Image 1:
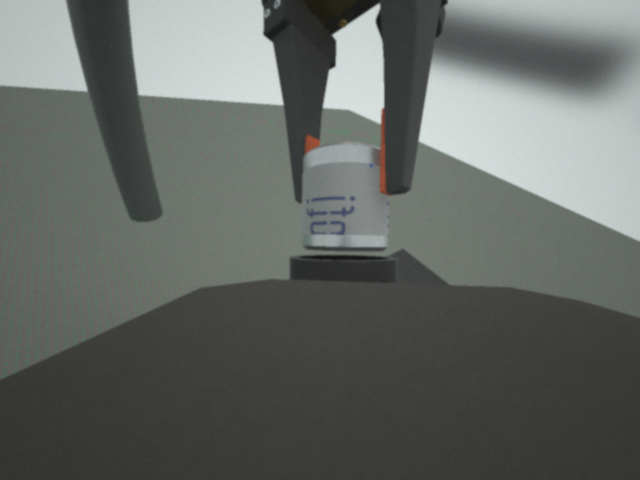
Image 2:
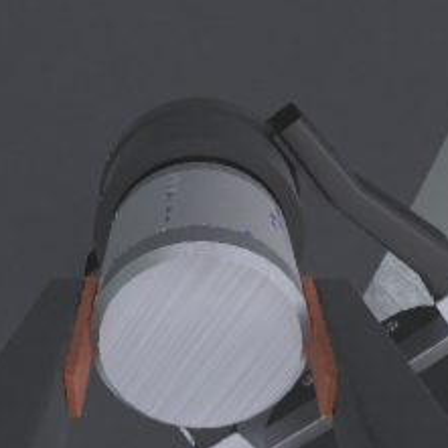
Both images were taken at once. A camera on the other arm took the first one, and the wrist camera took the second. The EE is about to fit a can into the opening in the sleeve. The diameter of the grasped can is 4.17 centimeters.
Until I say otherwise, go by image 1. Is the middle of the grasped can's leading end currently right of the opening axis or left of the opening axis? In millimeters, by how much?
right, 0.5 mm
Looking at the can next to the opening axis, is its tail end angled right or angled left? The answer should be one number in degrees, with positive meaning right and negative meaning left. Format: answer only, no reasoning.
1
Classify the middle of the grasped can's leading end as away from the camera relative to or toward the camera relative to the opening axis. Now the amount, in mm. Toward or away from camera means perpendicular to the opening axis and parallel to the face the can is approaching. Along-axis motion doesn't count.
away, 0.8 mm
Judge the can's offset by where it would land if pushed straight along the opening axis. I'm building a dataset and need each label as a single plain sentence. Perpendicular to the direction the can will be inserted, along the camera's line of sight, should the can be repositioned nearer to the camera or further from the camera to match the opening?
It should be repositioned nearer to the camera.
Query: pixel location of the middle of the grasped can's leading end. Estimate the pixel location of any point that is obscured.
(344, 249)
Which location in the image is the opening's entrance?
(343, 257)
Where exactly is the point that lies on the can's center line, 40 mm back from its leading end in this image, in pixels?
(345, 168)
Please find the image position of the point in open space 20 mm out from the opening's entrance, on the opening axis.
(343, 216)
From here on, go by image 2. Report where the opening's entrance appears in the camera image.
(199, 239)
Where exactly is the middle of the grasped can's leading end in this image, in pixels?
(198, 242)
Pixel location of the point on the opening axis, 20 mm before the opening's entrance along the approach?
(198, 279)
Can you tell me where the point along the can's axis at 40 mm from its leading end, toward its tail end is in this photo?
(200, 333)
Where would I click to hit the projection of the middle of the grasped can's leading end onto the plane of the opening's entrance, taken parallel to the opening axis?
(198, 236)
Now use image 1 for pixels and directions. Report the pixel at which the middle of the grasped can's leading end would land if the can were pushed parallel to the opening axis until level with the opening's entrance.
(344, 257)
